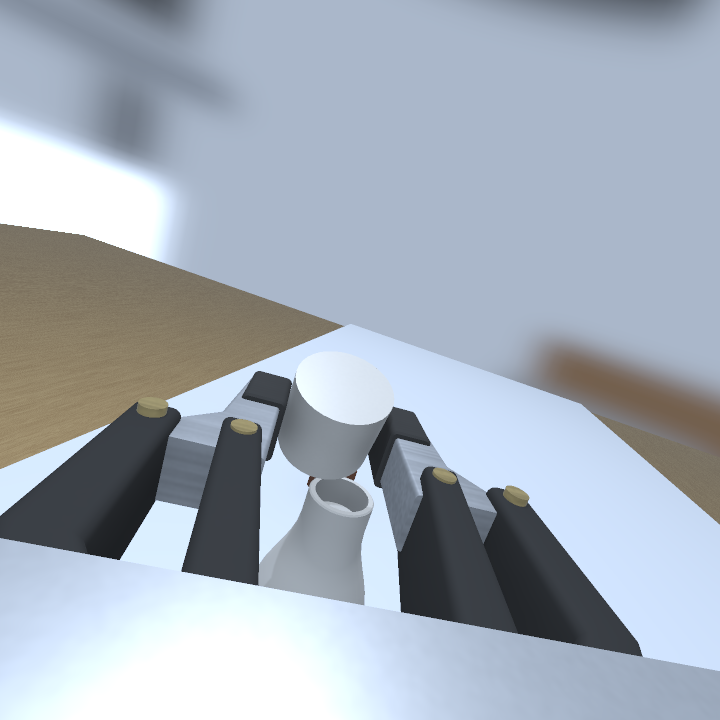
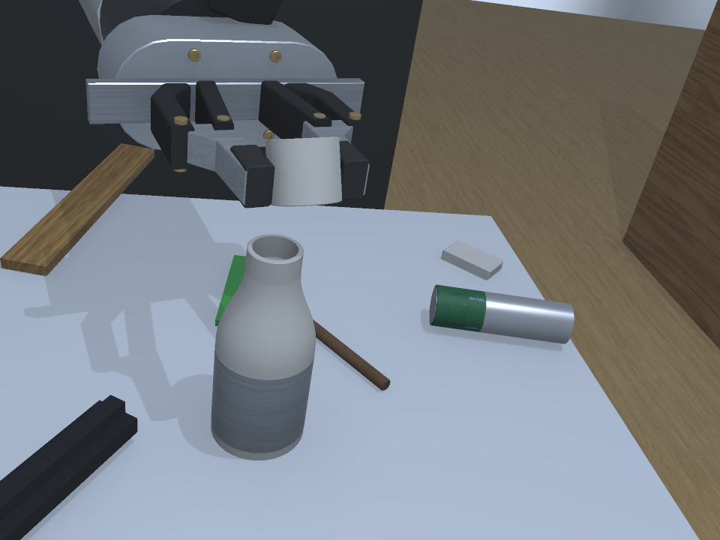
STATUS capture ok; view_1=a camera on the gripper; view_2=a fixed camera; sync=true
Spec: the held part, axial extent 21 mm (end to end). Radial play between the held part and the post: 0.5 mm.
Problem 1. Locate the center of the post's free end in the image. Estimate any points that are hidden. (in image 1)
(342, 493)

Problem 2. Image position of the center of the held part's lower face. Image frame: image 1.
(323, 440)

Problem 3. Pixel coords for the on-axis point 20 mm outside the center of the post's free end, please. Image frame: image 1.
(363, 432)

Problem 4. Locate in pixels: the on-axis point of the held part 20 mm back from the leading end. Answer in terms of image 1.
(344, 389)

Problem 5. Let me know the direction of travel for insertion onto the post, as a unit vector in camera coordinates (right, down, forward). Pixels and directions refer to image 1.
[-0.30, 0.93, 0.23]

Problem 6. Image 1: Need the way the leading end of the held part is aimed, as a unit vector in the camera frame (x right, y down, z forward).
[-0.31, 0.74, 0.60]

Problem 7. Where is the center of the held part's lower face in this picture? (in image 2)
(306, 202)

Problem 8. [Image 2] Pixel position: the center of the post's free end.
(275, 247)

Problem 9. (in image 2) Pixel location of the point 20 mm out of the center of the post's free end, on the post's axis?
(280, 195)

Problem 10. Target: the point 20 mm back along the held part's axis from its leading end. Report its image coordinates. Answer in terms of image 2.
(302, 142)

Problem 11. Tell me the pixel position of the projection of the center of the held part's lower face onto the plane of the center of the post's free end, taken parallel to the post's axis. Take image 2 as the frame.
(301, 242)

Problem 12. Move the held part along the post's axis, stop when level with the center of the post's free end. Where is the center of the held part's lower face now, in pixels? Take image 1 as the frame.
(307, 489)

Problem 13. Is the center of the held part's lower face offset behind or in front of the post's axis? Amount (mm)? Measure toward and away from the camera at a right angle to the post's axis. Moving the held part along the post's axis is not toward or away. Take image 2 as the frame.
Behind, 6 mm

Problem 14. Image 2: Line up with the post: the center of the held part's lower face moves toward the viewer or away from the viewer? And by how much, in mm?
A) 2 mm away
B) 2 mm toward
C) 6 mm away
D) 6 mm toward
D

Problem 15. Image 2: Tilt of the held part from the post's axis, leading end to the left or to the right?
Right

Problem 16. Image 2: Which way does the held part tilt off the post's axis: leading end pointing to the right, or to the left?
Right

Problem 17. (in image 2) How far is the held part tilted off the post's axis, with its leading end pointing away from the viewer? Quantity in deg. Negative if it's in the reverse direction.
-22

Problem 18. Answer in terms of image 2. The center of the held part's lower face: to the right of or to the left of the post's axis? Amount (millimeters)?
Right, 9 mm

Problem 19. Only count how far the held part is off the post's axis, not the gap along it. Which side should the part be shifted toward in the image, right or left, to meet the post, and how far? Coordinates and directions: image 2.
Left, 9 mm

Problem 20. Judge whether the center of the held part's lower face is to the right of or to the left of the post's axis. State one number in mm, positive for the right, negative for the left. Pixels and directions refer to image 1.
-10

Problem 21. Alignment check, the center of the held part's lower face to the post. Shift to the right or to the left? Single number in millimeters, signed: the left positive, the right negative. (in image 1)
-10
